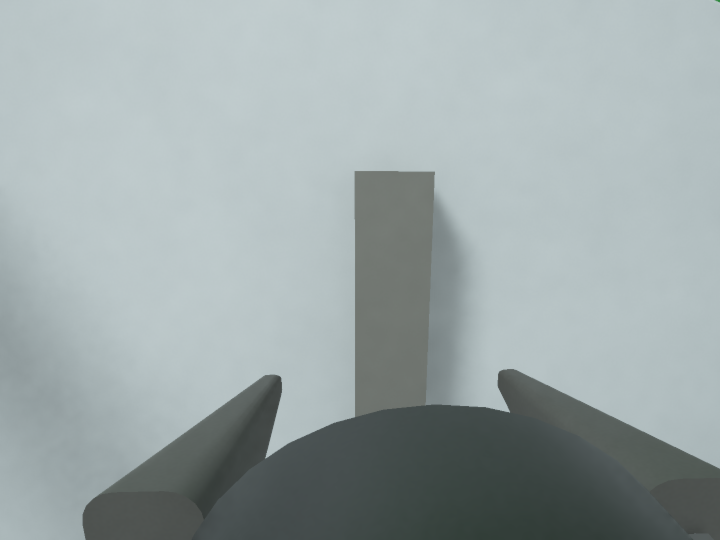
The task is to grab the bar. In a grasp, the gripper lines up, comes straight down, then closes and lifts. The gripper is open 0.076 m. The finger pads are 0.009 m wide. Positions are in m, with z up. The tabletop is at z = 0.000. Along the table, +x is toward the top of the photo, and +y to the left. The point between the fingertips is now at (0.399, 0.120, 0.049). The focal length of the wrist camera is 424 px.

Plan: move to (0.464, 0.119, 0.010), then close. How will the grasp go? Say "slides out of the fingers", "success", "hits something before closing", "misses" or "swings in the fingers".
success

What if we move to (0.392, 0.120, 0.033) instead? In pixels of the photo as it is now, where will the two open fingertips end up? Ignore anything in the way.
(289, 379) and (483, 374)

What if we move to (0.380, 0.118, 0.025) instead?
(299, 396) and (481, 392)

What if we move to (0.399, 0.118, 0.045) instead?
(291, 378) and (501, 373)
